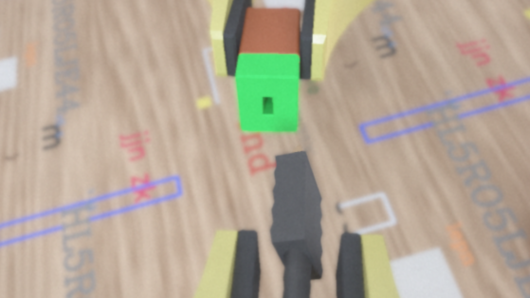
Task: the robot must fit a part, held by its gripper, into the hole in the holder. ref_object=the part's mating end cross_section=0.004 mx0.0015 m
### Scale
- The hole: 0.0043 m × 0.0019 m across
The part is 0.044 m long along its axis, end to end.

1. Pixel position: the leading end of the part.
[300, 148]
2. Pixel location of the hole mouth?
[267, 106]
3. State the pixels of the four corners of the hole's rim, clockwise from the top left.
[262, 97], [272, 97], [273, 115], [263, 115]
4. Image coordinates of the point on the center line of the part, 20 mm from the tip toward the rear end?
[297, 261]
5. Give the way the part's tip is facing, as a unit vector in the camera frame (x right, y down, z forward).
[0.04, -0.78, 0.62]
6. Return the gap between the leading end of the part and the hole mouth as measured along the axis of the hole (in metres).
0.0197 m
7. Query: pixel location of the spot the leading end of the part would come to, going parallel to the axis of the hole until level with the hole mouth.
[302, 69]
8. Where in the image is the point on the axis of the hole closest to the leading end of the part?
[260, 184]
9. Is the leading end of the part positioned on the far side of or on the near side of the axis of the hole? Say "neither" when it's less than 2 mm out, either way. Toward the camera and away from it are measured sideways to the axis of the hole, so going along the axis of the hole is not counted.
near side
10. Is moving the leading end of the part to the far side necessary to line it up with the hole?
yes
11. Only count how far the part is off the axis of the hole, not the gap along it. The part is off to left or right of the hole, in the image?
Right
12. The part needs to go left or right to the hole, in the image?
Left
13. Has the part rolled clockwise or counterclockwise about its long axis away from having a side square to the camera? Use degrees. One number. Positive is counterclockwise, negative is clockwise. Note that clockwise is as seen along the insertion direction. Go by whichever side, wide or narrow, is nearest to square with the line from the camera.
14.8
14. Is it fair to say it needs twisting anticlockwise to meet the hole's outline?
No
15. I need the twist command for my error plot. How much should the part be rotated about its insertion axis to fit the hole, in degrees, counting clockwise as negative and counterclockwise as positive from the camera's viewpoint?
-14.9°
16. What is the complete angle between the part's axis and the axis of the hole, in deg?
0.6°
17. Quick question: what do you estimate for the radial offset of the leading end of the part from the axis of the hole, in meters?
0.0108 m
